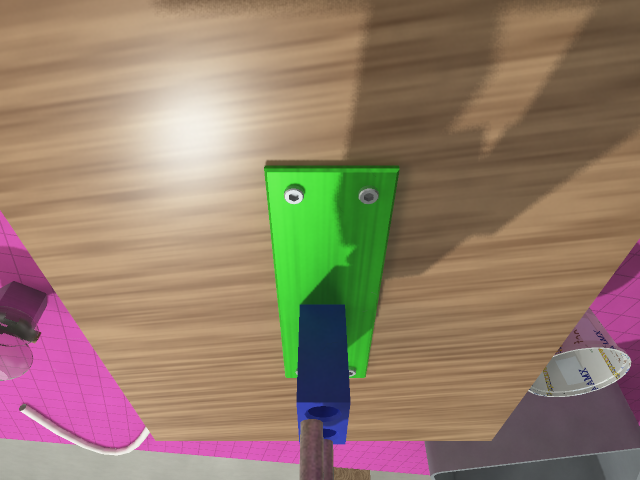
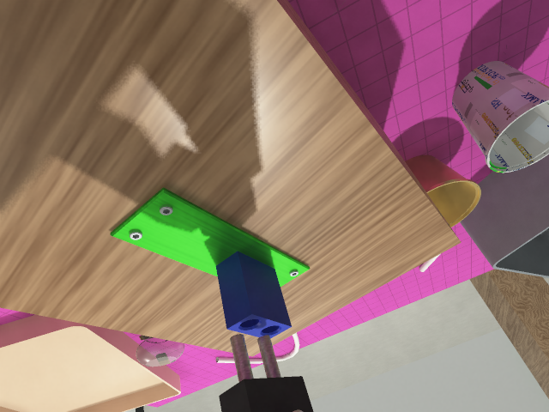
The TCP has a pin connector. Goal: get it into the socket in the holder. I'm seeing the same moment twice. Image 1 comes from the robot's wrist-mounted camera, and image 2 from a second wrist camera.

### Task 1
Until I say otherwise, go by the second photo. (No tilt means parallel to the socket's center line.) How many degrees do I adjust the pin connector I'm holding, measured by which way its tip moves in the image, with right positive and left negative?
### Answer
2°
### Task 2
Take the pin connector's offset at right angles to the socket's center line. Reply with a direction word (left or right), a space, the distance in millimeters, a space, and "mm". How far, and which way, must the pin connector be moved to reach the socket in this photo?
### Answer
right 4.3 mm
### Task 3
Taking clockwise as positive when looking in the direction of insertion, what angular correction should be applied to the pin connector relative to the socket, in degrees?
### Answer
12°
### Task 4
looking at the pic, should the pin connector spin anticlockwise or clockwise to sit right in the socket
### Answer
clockwise
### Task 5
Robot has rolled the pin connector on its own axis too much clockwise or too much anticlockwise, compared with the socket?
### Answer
anticlockwise
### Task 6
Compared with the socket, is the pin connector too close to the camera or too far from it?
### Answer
Too close
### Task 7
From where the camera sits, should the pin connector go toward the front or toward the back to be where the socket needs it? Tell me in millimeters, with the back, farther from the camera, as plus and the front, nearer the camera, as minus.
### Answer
+3.8 mm
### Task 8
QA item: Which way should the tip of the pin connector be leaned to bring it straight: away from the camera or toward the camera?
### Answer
The tip should be leaned 2° away from the camera.
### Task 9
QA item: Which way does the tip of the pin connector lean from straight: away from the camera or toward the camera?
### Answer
The tip leans 2° toward the camera.
